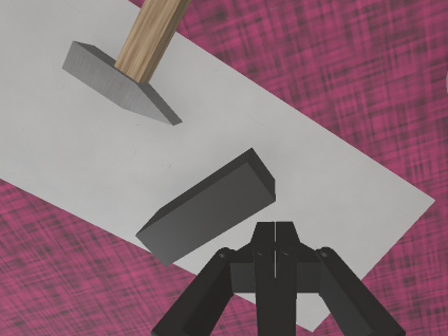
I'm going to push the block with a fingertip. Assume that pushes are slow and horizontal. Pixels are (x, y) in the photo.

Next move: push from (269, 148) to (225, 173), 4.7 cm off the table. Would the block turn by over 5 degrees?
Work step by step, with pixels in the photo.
In the photo, it goes mostly left.
The center of mass is at (210, 205). Projected to the push's height, it's at (205, 215).
The push's line passes above the center of mass.
Pushing left, above the center of mass, turns it counterclockwise.
Answer: Yes
